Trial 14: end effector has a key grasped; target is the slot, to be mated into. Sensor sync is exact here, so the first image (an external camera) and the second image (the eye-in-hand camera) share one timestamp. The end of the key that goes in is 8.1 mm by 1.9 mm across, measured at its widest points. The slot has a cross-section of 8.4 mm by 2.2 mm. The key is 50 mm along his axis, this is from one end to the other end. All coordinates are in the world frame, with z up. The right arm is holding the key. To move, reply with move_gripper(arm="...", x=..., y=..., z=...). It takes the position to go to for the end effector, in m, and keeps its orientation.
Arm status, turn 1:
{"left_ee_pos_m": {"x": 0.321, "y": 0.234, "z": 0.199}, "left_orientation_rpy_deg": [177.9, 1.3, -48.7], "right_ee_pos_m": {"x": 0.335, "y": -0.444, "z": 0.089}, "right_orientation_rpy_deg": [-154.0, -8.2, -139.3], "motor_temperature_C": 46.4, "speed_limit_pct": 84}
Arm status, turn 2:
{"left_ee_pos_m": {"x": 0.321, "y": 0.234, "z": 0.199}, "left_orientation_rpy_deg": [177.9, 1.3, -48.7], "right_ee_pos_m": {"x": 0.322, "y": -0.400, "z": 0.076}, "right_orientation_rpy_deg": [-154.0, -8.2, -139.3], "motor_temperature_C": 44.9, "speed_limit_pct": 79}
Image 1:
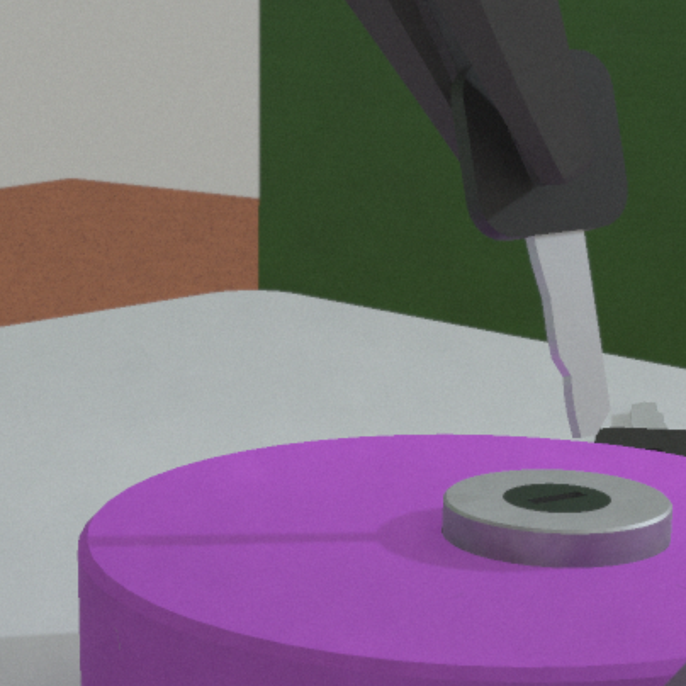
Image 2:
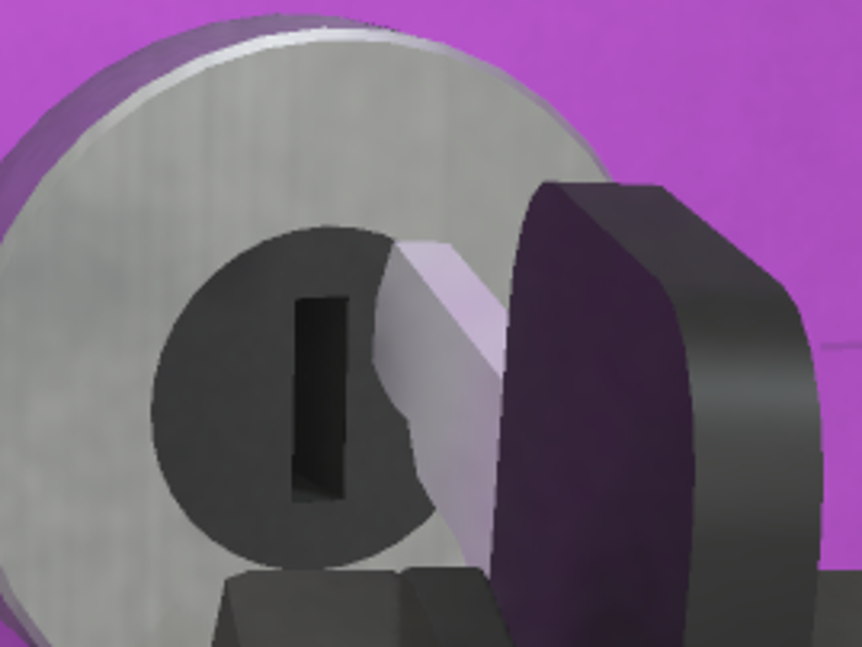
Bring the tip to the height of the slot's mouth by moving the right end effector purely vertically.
move_gripper(arm="right", x=0.322, y=-0.400, z=0.068)

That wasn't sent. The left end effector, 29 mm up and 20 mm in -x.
move_gripper(arm="left", x=0.301, y=0.234, z=0.228)
